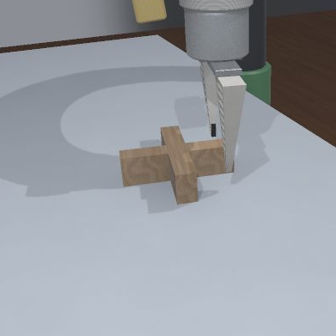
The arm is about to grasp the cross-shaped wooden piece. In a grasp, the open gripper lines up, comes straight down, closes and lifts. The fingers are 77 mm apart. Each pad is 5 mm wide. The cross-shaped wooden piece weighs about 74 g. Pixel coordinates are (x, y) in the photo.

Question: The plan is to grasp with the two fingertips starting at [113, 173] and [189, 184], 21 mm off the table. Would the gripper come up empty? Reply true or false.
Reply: true
